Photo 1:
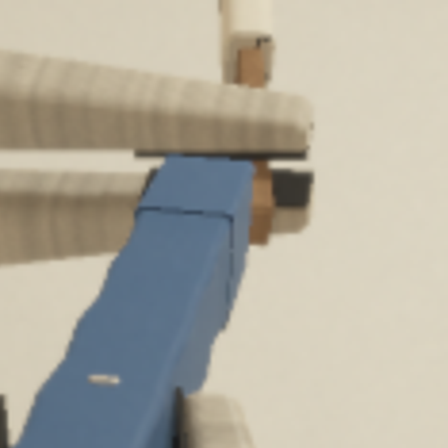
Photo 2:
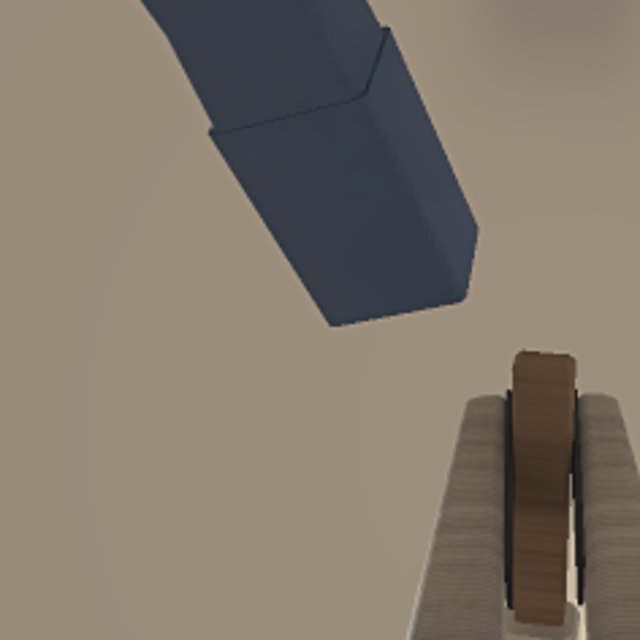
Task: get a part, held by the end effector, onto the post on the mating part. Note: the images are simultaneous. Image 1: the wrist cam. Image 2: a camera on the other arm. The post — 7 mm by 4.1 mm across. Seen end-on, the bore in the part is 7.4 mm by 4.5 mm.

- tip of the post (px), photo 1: [257, 229]
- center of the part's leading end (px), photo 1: [206, 212]
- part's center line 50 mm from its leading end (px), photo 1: [138, 368]
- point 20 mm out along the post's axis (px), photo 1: [262, 320]
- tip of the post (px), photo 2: [544, 358]
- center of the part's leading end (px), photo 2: [406, 277]
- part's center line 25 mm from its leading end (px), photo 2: [281, 43]
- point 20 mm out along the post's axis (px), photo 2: [547, 195]
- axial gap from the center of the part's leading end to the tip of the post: 14.3 mm
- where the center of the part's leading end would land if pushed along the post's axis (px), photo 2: [416, 393]
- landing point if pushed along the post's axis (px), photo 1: [205, 149]
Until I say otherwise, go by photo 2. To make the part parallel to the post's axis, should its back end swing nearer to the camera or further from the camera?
further
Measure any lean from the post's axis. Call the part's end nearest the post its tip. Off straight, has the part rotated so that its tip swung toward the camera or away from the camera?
Away from the camera
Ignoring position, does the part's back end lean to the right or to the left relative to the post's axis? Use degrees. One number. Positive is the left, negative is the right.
19
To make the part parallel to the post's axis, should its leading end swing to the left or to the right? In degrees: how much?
left, 19 deg
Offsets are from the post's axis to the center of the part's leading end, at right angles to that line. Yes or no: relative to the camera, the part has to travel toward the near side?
No
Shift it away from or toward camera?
Away
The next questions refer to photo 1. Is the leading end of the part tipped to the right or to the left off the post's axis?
right
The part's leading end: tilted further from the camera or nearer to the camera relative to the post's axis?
further
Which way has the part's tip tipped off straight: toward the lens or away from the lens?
Away from the lens, by 18°.
